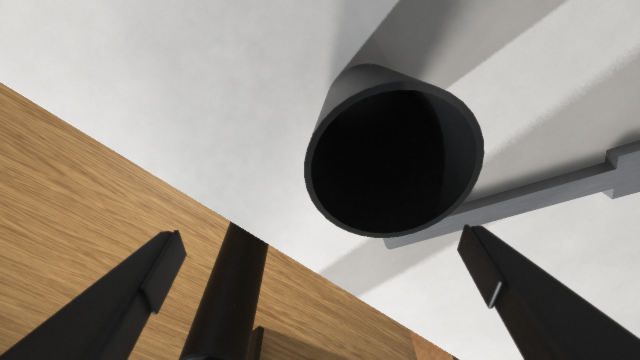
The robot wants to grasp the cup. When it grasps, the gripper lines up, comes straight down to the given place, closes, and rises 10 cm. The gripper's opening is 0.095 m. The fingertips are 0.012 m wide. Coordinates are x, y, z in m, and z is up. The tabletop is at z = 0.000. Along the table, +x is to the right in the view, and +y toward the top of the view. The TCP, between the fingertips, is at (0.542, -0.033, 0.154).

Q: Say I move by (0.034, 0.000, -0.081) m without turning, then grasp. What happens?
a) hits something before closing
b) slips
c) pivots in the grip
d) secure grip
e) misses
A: d

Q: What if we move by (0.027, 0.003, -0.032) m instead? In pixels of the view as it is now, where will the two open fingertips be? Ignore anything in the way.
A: (273, 184) and (495, 180)

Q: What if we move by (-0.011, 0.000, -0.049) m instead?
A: (198, 170) and (396, 167)

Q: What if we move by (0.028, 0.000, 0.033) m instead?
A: (245, 334) and (623, 328)

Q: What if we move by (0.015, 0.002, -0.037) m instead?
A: (246, 179) and (460, 175)
